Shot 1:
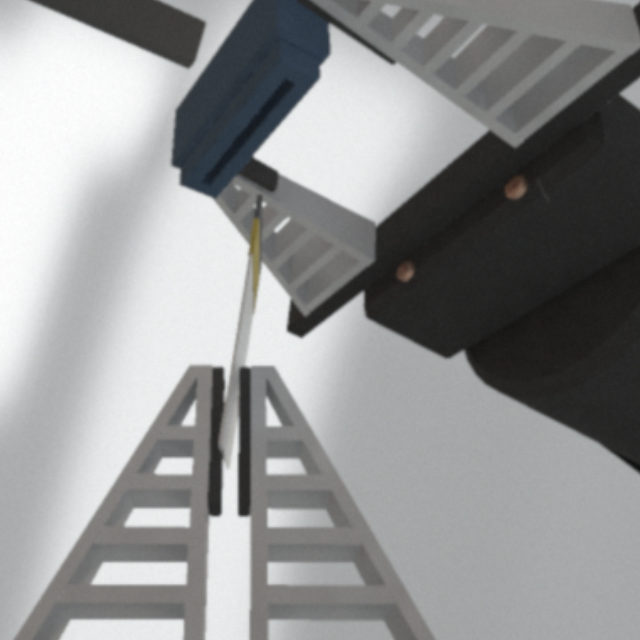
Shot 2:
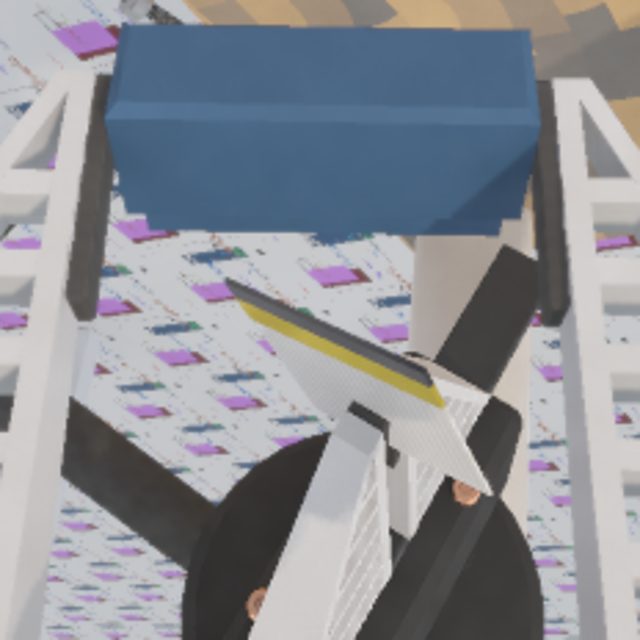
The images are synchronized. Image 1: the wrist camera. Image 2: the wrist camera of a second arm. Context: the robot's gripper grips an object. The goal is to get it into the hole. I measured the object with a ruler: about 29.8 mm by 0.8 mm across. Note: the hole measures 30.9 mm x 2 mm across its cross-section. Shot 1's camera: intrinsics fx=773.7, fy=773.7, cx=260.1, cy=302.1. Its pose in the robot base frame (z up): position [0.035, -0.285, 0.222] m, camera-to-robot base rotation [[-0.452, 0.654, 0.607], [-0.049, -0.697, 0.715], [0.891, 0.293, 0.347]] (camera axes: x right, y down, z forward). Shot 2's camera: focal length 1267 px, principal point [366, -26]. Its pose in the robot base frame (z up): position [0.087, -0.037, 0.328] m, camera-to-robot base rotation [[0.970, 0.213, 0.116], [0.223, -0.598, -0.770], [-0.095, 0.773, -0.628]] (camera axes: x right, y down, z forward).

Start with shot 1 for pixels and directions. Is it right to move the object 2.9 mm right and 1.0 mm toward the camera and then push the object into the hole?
Not yet. That move goes the wrong way. Tilt the object's back end 8° right and 15° toward the camera, pivoting on its leading end. Twist it 31° clockwise, as seen from its back end. Shift the object 2.9 mm left and 1.0 mm toward the camera. Then push it straight in.

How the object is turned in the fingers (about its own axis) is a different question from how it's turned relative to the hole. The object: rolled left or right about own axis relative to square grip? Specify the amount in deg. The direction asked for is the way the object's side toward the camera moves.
Left, 1°
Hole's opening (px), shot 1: [244, 137]
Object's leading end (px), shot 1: [259, 233]
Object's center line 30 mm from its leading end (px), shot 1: [233, 403]
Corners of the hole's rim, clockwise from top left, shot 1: [285, 79], [294, 84], [209, 186], [200, 182]
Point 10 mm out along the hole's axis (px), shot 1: [243, 176]
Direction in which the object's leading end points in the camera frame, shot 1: [0.14, -0.94, 0.32]
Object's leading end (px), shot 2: [319, 322]
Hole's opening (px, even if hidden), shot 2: [325, 201]
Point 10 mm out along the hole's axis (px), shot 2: [325, 248]
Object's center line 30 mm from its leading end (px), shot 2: [384, 423]
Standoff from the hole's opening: 22.4 mm
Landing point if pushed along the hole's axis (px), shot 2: [318, 225]
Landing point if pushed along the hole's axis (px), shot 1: [259, 141]

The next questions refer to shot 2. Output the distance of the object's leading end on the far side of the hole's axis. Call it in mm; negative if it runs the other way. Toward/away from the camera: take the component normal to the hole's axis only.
-3.0

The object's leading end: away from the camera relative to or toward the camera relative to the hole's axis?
Toward
